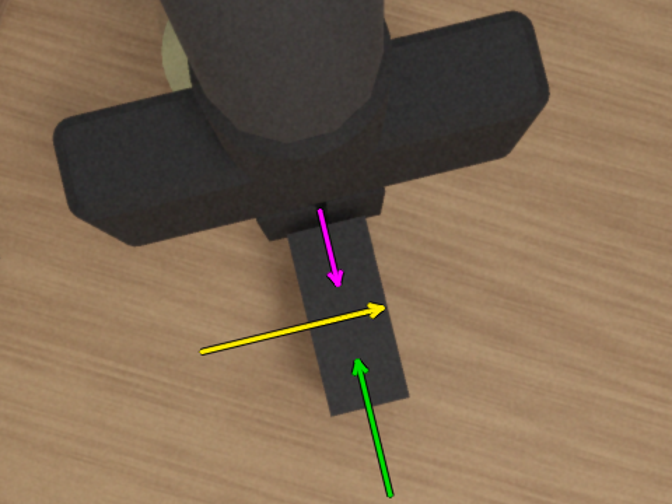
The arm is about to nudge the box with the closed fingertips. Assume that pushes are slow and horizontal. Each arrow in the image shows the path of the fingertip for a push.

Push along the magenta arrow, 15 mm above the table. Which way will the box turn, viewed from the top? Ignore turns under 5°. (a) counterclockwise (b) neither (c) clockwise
b
